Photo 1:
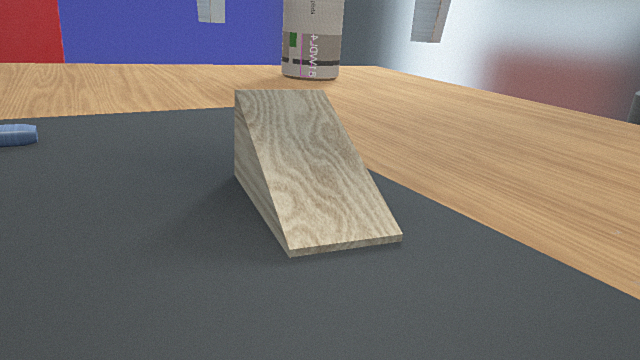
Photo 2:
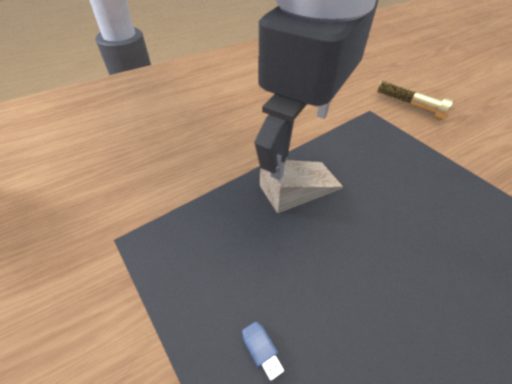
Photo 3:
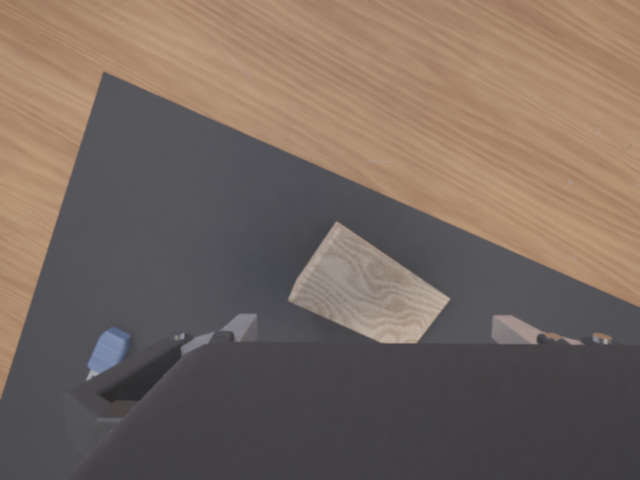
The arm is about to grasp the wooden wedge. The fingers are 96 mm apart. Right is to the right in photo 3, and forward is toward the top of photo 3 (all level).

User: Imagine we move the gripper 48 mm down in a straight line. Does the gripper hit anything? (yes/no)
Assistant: no
